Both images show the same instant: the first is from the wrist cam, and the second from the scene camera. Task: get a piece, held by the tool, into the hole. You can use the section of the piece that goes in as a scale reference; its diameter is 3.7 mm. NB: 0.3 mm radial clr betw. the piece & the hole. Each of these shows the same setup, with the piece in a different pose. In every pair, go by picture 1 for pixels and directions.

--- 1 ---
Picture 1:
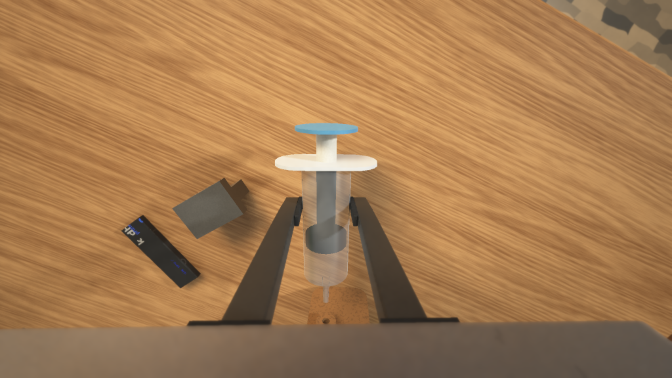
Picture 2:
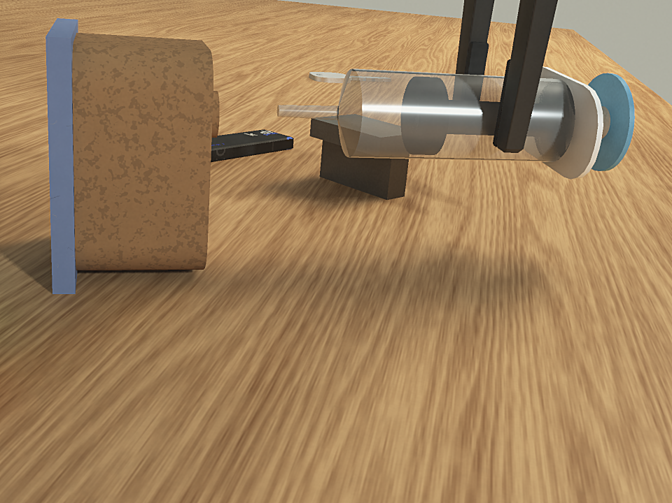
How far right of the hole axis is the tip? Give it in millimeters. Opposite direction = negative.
-0.1

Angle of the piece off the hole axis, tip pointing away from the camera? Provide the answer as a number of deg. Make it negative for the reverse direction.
0

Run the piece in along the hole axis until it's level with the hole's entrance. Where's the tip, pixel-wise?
[325, 323]

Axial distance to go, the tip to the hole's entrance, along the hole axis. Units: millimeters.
15.5 mm

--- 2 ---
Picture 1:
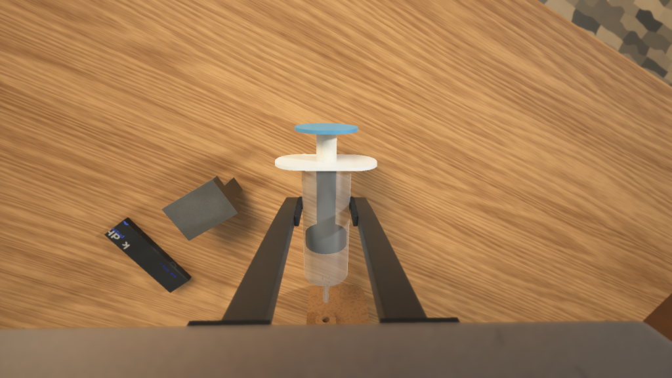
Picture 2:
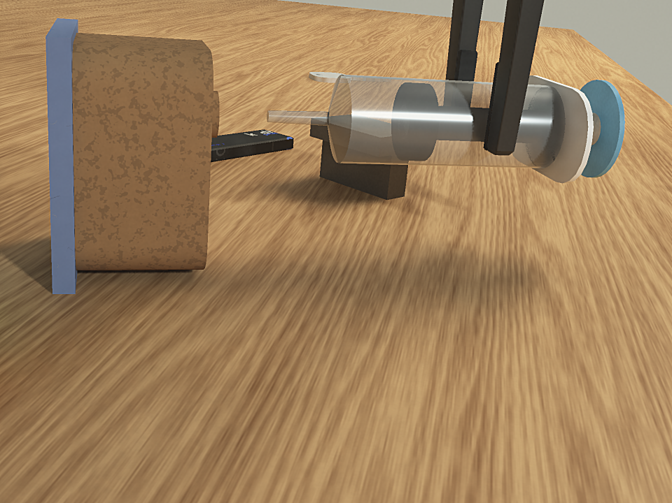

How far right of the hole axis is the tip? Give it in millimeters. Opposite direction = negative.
0.0

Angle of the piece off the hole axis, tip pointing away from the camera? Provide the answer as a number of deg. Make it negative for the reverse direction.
0

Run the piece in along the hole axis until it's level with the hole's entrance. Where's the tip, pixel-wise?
[325, 319]

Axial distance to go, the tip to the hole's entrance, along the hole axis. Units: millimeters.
13.0 mm

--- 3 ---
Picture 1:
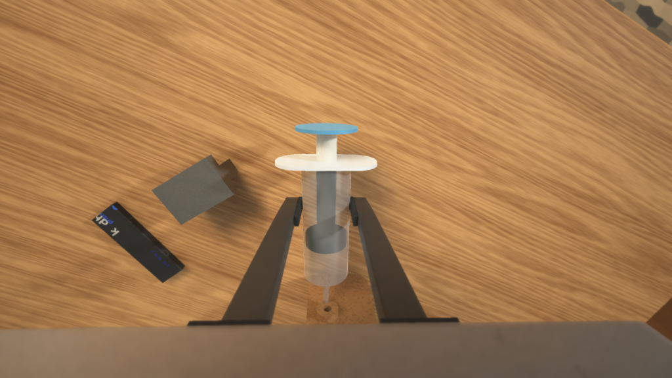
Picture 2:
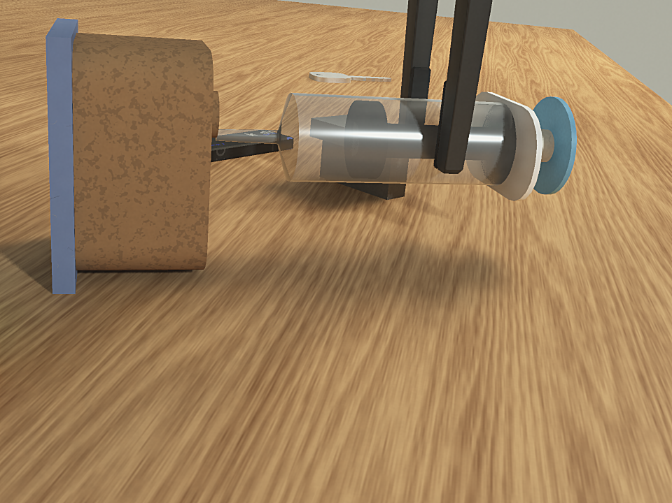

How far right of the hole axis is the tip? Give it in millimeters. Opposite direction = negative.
-0.9

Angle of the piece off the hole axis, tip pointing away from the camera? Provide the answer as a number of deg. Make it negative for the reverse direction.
0

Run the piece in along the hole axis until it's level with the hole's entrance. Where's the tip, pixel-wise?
[325, 301]

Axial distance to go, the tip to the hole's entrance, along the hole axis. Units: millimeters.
0.2 mm
